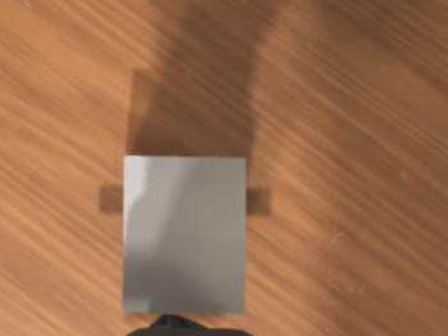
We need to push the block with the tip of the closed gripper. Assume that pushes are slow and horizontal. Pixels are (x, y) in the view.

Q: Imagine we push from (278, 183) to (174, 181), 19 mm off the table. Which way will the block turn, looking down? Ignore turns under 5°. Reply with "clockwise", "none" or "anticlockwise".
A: anticlockwise

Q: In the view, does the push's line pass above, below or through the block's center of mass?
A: Above it

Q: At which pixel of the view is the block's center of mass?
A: (176, 231)
